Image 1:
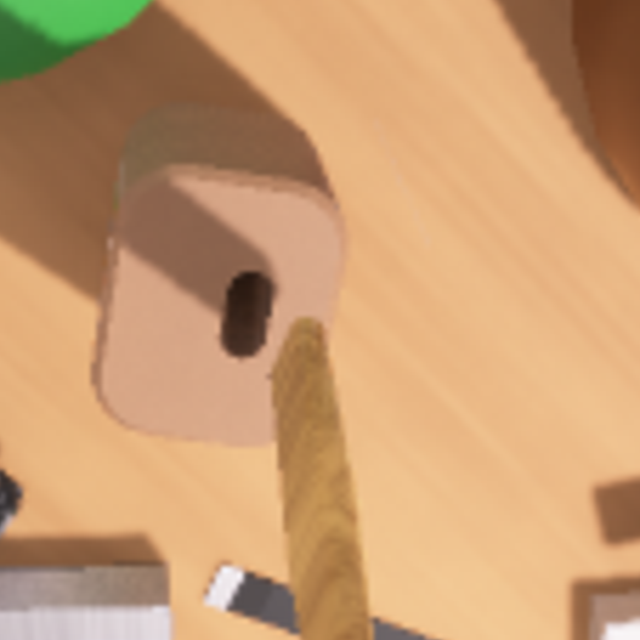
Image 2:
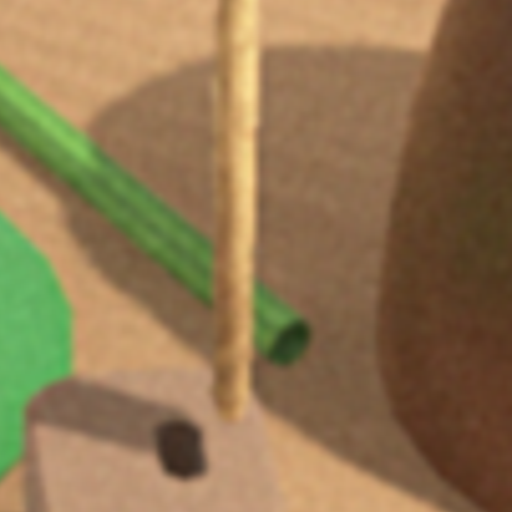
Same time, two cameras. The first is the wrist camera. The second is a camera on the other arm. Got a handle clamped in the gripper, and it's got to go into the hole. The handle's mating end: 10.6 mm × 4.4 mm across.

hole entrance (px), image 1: (246, 315)
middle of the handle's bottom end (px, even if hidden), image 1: (295, 342)
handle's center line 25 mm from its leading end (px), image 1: (308, 433)
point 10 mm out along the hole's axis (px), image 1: (251, 346)
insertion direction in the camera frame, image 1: [0.01, -0.35, 0.94]
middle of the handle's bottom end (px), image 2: (230, 407)
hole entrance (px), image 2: (181, 449)
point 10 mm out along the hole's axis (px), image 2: (183, 383)
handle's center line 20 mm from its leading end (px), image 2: (232, 269)
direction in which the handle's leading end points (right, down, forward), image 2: [-0.01, 0.69, 0.72]
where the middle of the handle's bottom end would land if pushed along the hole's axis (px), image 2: (228, 447)
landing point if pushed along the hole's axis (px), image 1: (291, 323)
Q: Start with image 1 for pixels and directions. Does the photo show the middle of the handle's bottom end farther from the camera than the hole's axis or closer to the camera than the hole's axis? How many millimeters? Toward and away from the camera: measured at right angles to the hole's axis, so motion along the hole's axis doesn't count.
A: 2.2 mm farther
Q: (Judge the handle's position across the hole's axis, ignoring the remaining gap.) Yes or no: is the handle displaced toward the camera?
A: No
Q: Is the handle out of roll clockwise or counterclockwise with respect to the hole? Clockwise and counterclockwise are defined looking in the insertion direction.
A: clockwise
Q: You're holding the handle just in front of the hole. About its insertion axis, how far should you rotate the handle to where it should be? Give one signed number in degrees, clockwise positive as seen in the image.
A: -10°
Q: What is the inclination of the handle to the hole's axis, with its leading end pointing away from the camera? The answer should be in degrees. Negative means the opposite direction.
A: 1
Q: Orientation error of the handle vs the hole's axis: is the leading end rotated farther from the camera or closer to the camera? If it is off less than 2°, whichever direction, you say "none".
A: none
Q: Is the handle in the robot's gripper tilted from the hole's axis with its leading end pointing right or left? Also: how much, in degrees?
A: 2° right
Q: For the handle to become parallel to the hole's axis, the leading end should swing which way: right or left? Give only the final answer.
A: left
